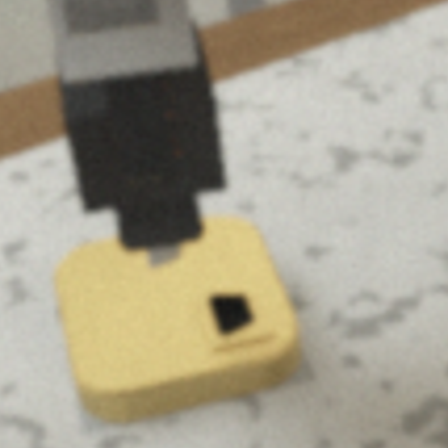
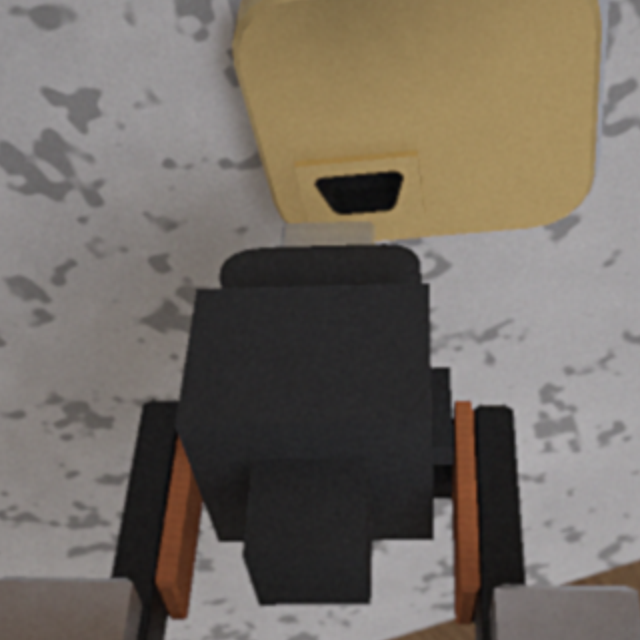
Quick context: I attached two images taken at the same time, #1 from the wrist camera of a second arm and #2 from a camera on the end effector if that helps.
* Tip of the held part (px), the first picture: (163,248)
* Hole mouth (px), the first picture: (231,312)
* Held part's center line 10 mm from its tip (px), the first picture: (157,210)
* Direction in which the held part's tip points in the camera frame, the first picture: [0.09, 0.76, 0.64]
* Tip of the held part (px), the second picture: (330,239)
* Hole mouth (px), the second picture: (361,194)
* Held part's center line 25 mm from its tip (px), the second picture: (322,369)
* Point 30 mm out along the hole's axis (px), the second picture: (356,324)
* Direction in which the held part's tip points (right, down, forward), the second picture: [0.02, -0.82, 0.58]
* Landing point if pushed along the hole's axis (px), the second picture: (336,135)
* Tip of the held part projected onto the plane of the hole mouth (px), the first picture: (177,331)
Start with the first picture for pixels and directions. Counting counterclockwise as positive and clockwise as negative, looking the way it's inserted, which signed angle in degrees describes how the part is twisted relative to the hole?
-4.3°
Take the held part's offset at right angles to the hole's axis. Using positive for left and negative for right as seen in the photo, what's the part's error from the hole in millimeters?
+12.7 mm
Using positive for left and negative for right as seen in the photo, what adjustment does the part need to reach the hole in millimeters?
-12.7 mm
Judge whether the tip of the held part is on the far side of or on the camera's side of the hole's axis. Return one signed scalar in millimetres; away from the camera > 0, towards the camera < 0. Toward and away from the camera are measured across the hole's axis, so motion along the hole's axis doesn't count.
-3.6
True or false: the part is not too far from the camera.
True
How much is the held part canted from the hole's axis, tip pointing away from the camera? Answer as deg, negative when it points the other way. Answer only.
0.0
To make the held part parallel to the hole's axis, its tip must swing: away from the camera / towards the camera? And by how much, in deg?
0.0°
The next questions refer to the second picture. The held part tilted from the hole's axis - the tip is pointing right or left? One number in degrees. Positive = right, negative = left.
0.0
